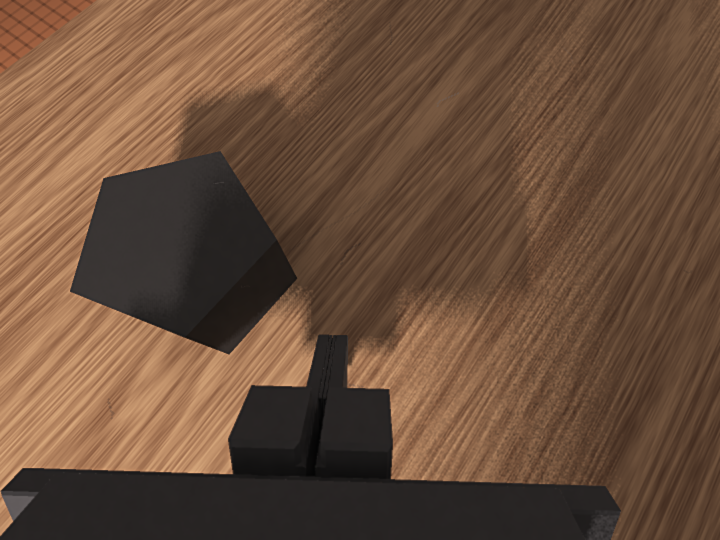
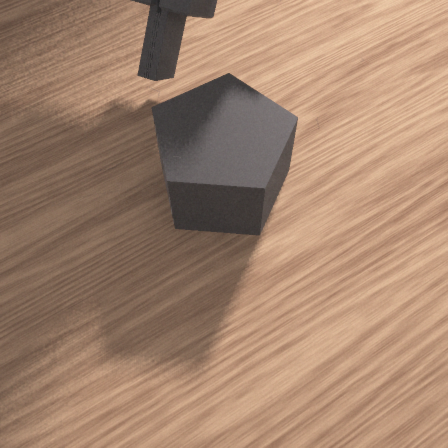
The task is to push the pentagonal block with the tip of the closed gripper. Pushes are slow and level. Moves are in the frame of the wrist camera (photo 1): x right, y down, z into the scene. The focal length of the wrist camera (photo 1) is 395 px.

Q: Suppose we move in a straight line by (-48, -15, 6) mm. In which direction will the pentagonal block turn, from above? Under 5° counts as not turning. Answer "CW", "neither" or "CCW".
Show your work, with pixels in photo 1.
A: The push goes from (333, 367) to (187, 318).
In photo 1, it goes mostly left.
The center of mass is at (196, 257). Projected to the push's height, it's at (200, 261).
The push's line passes below the center of mass.
Pushing left, below the center of mass, turns it clockwise.
Answer: CW
